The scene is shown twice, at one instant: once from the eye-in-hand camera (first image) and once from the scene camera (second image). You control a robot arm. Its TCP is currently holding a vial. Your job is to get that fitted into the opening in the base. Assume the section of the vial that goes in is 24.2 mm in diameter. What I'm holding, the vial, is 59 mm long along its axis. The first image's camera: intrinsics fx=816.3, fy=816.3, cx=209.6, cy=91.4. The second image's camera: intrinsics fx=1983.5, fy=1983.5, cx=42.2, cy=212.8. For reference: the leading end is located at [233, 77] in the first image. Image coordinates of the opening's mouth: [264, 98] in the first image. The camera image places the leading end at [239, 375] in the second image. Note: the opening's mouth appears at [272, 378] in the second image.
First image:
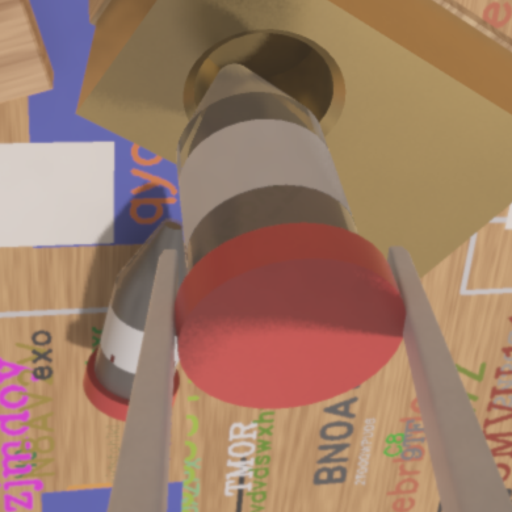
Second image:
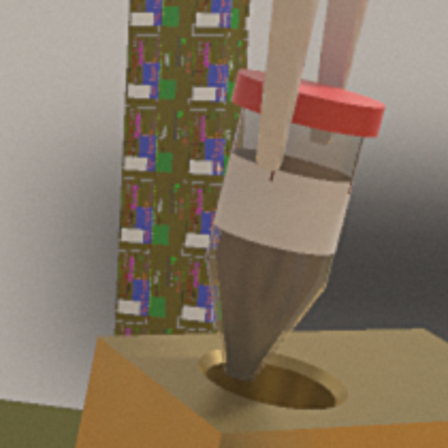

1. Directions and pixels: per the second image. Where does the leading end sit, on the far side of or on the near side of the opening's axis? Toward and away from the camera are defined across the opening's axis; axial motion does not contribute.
near side

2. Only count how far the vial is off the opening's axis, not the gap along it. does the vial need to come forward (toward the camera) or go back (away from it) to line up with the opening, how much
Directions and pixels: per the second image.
back, 4.1 mm

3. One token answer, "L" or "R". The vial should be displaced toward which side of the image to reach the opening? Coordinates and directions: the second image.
R

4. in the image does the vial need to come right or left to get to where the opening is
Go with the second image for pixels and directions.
right

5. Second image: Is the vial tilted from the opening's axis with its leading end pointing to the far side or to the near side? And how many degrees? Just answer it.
near side, 6°

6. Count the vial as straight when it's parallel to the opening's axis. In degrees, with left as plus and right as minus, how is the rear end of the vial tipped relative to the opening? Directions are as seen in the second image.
-2°

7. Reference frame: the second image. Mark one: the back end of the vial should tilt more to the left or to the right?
left
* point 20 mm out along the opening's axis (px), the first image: [270, 168]
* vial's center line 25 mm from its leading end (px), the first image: [253, 165]
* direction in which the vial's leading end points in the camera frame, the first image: [-0.10, -0.57, 0.81]
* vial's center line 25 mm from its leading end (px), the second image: [269, 255]
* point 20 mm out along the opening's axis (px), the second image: [294, 285]
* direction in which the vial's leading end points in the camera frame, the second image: [-0.22, 0.96, 0.19]
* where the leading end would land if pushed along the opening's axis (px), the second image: [238, 377]
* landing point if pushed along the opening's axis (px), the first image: [233, 76]

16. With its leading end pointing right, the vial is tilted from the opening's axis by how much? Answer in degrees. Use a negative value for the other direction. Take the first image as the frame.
-6
